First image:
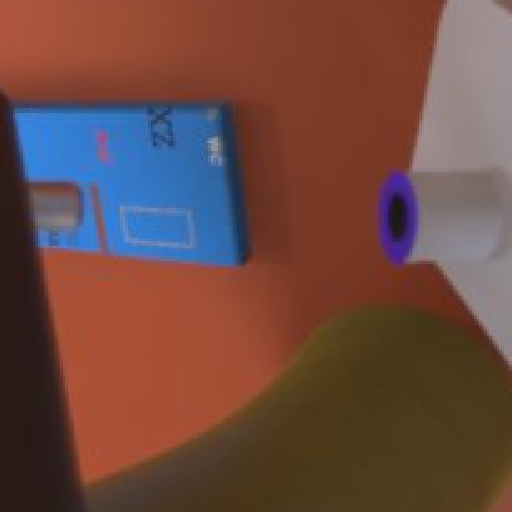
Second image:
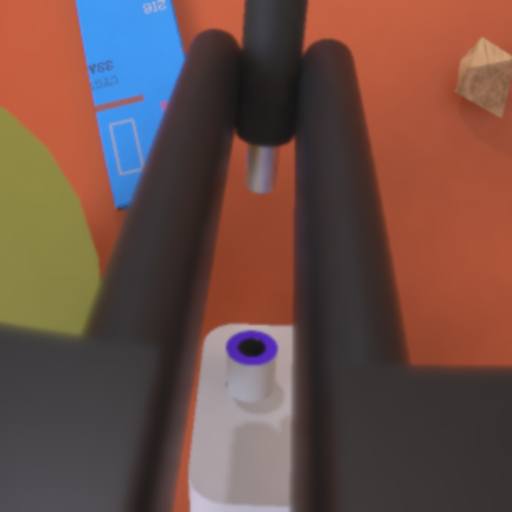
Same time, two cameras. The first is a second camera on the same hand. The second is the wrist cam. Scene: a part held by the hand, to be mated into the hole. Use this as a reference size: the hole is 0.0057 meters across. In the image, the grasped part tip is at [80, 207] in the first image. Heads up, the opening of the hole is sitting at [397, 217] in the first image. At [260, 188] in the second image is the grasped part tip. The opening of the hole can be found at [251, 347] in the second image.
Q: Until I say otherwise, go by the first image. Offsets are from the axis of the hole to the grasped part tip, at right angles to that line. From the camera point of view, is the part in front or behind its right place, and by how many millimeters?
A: Behind, 2.3 mm

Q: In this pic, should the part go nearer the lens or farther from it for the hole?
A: Nearer

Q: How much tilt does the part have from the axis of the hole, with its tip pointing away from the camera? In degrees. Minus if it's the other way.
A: 1.1

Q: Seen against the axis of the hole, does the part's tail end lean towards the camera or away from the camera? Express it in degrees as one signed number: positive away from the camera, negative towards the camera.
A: -1.1
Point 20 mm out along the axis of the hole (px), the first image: [231, 221]
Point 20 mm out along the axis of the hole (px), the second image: [255, 270]
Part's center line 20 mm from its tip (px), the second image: [269, 84]
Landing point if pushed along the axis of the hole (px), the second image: [253, 338]
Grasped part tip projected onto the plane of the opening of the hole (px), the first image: [388, 203]
